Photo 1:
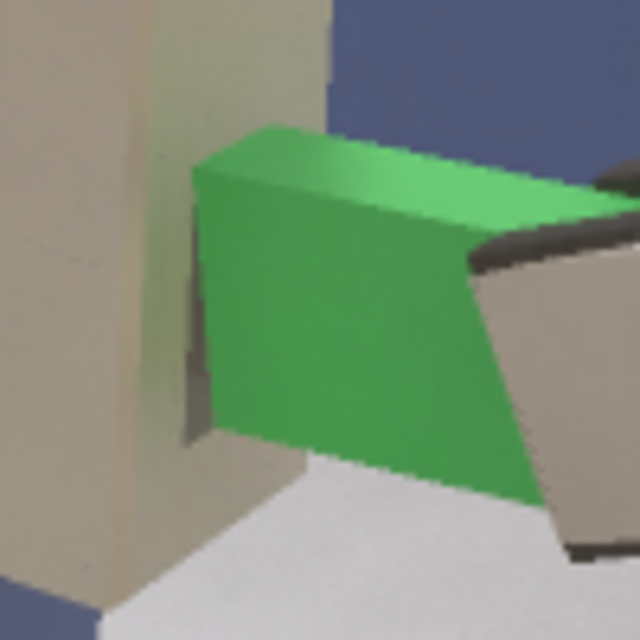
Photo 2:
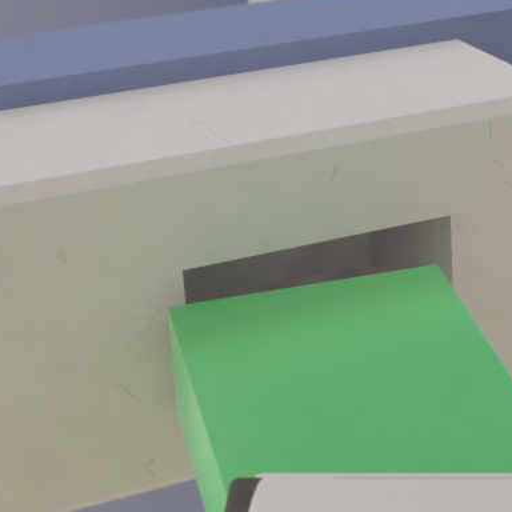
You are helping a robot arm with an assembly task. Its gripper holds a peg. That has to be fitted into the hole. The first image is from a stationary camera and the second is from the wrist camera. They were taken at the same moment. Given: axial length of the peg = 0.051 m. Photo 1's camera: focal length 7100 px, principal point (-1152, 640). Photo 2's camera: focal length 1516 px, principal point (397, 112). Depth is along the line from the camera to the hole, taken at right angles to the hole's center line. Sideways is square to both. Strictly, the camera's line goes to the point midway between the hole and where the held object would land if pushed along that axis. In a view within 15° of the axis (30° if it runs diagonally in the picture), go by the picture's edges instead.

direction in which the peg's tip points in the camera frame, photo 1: [-0.65, -0.22, 0.73]
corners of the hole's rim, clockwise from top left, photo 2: (182, 270), (450, 215), (454, 334), (193, 396)
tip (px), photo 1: (242, 276)
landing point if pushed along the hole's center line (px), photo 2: (297, 326)
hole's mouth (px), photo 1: (227, 290)

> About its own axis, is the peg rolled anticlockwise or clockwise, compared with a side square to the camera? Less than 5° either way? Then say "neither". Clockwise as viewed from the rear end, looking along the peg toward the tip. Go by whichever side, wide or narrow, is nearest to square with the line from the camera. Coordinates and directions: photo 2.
clockwise
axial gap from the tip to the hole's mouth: 2 mm

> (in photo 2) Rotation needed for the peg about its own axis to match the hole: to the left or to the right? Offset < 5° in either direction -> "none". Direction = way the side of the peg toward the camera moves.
none
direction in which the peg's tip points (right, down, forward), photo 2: [-0.29, -0.38, 0.88]
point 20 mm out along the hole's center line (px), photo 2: (420, 397)
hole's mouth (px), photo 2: (325, 303)
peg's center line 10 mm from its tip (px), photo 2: (336, 399)
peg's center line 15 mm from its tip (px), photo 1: (387, 309)
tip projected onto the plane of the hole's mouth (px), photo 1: (218, 268)
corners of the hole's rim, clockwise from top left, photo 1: (194, 180), (272, 129), (259, 396), (182, 450)

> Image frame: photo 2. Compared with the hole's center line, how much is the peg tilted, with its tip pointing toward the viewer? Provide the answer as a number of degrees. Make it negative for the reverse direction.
0.6

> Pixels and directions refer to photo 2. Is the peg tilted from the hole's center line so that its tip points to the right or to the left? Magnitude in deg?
10.1° right
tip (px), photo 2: (307, 336)
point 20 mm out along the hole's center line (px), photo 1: (435, 354)

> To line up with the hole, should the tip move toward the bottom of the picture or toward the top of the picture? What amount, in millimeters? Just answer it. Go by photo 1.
2 mm down

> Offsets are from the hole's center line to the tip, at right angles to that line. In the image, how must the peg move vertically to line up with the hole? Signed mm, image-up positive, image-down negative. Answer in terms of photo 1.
-2 mm
